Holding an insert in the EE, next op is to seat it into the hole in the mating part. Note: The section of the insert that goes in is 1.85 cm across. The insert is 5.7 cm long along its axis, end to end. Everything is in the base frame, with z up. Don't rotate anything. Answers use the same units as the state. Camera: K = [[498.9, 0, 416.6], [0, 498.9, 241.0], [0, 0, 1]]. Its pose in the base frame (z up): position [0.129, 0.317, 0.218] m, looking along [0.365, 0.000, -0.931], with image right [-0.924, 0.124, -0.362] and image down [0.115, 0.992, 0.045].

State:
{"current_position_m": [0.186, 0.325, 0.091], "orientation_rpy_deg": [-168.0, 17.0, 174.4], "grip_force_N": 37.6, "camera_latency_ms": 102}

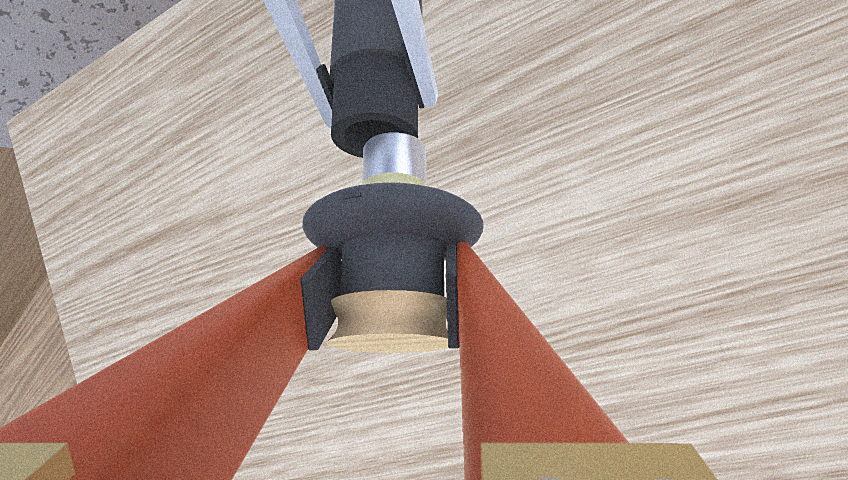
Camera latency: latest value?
102 ms
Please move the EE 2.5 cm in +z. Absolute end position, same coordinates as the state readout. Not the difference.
[0.186, 0.325, 0.116]
